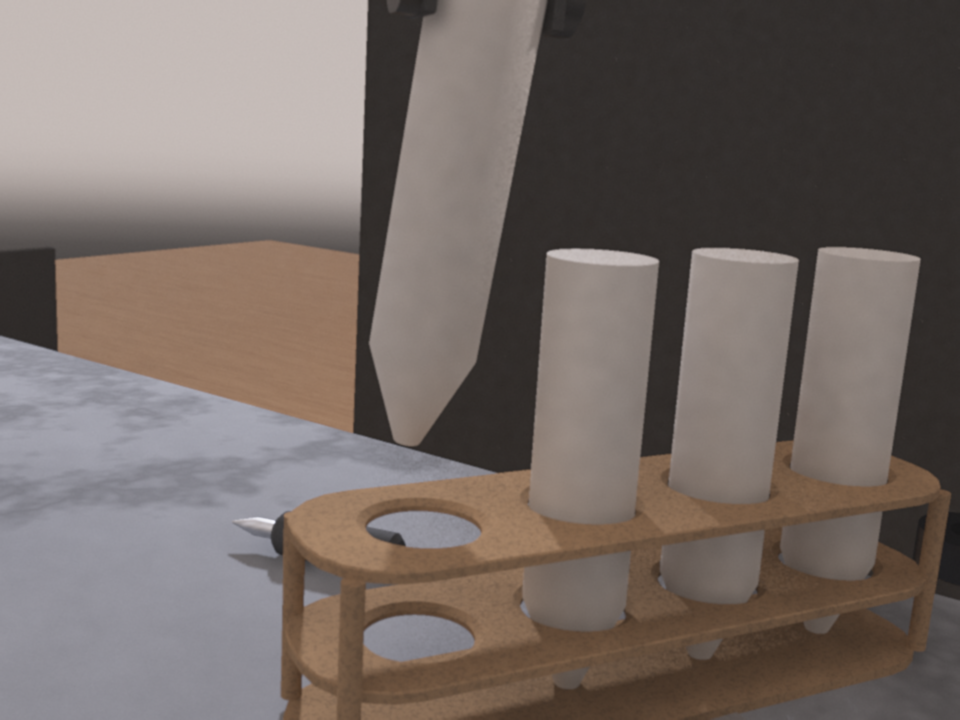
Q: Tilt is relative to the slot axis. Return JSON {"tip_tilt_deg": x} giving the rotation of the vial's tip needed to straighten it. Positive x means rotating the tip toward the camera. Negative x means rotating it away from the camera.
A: {"tip_tilt_deg": 4}

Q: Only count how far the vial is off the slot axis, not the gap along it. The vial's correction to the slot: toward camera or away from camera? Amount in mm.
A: Toward camera, 23.6 mm.

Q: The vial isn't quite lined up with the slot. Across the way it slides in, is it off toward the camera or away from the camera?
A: away

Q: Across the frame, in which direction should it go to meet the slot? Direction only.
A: right

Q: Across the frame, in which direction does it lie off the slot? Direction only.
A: left

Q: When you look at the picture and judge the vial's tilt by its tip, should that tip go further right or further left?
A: The tip should go further right.
